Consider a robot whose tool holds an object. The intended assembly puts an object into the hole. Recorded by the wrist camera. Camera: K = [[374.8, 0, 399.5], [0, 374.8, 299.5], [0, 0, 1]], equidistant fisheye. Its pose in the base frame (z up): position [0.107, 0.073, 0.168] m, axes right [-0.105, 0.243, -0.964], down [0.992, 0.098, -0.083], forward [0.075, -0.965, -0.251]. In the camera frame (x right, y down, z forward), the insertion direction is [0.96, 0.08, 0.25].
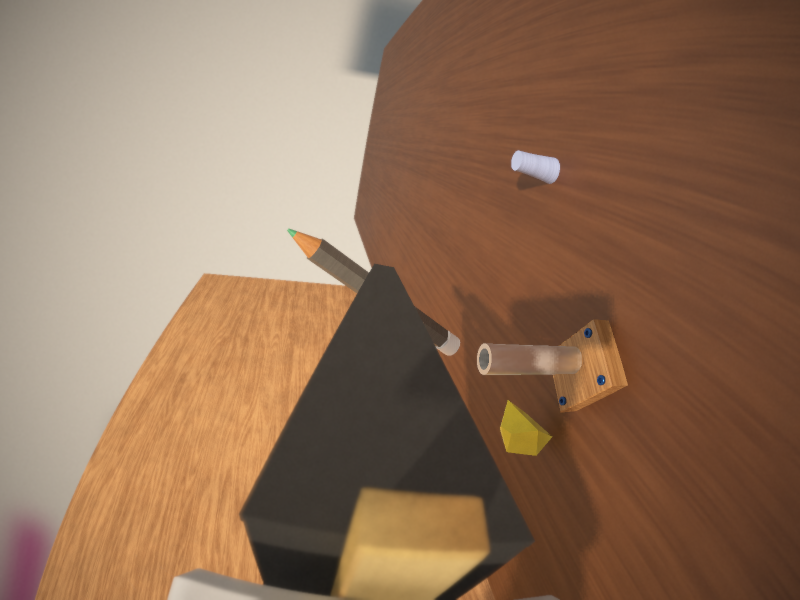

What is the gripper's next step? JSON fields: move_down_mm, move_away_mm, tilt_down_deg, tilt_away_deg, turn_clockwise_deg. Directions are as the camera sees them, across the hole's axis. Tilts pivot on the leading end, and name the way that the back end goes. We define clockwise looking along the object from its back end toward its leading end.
{"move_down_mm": 5.3, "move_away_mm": -5.9, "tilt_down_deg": 24, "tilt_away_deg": 22, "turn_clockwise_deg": 0}
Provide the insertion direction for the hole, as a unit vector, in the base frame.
[0.00, 0.00, -1.00]
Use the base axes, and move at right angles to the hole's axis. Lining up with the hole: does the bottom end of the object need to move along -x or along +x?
+x
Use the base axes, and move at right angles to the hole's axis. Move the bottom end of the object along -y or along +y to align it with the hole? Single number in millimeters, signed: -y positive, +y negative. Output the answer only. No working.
-6.9
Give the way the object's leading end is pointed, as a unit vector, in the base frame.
[0.47, -0.25, -0.85]
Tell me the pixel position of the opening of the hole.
(484, 359)
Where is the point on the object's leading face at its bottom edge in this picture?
(450, 354)
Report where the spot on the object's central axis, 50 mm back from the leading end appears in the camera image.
(378, 294)
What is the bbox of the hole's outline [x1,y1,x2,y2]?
[479, 348, 489, 369]
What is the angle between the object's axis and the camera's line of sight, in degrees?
49.8°
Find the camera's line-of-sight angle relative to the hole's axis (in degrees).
62.1°
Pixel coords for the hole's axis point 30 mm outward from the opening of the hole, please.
(426, 357)
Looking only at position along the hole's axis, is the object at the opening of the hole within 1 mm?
no
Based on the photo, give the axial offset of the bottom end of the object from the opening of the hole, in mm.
14.2 mm
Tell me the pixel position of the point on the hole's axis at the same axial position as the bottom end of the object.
(457, 358)
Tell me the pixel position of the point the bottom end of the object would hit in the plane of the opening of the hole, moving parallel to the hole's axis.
(478, 348)
